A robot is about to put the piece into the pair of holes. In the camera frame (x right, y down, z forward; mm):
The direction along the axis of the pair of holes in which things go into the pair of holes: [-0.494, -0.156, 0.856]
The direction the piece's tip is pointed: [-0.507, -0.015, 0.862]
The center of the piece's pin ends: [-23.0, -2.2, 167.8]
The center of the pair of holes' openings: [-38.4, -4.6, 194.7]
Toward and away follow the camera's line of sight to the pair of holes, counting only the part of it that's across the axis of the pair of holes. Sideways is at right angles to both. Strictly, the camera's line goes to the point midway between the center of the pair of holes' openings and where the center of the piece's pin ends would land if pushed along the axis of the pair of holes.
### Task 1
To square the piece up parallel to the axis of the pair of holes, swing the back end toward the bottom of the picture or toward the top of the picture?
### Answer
down

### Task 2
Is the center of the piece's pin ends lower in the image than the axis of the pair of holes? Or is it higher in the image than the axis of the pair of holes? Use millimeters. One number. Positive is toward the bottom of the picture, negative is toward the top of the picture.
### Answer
-2.3

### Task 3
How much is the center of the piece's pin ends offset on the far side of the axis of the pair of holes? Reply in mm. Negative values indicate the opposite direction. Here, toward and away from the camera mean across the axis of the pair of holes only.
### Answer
-1.0
